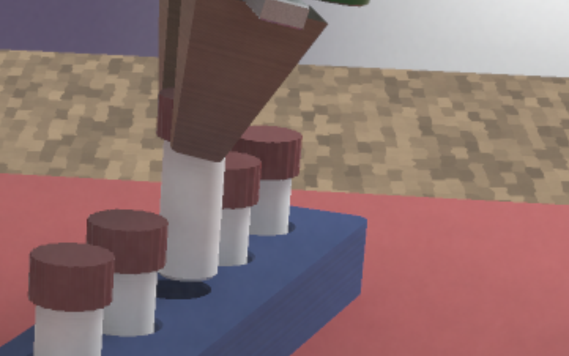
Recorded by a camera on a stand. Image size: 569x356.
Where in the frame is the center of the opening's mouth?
(171, 287)
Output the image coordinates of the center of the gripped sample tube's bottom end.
(186, 273)
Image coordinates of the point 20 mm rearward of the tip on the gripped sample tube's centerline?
(191, 202)
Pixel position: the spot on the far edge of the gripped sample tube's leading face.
(187, 266)
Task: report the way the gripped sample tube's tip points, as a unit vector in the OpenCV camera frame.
[-0.01, 0.94, 0.34]
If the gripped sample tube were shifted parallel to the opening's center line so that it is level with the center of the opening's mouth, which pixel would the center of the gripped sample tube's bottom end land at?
(185, 285)
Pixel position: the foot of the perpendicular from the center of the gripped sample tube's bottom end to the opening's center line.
(172, 275)
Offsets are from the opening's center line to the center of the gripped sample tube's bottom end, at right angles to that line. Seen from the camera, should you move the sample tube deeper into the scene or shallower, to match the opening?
Shallower
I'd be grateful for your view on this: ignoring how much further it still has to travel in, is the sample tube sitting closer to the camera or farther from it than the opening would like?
farther
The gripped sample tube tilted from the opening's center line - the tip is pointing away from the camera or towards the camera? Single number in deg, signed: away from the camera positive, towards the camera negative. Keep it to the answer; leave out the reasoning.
-0.8
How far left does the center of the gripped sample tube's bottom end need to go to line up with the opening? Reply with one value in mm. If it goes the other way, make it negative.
3.8
